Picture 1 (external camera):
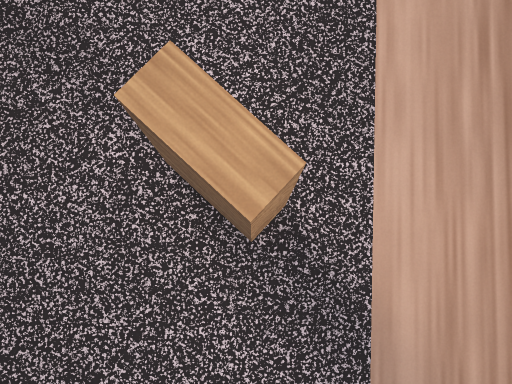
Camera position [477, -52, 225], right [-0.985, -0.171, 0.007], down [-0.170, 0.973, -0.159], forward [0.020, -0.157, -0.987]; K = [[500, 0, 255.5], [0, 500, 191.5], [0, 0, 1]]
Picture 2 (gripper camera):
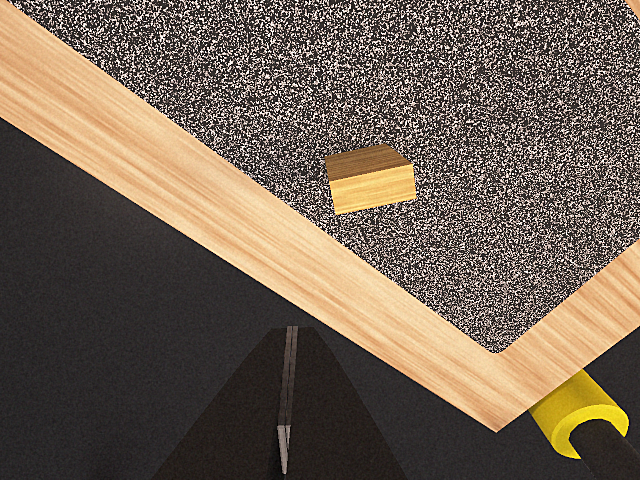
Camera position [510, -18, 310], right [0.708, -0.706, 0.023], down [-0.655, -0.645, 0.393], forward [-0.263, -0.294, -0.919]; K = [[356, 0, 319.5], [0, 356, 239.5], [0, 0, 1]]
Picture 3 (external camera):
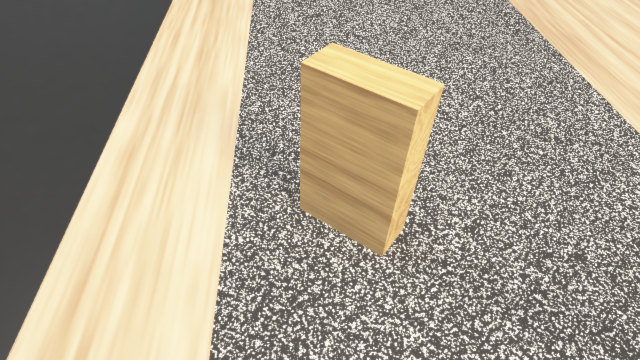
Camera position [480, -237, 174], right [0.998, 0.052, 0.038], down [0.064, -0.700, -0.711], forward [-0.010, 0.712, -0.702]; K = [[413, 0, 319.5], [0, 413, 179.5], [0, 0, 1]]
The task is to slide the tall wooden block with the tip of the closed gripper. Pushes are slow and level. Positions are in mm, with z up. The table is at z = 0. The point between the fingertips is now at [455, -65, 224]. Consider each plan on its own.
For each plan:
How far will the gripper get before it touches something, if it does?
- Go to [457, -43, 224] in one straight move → All the way
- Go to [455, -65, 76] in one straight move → All the way
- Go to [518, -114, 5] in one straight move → About 143 mm
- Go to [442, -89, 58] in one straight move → All the way
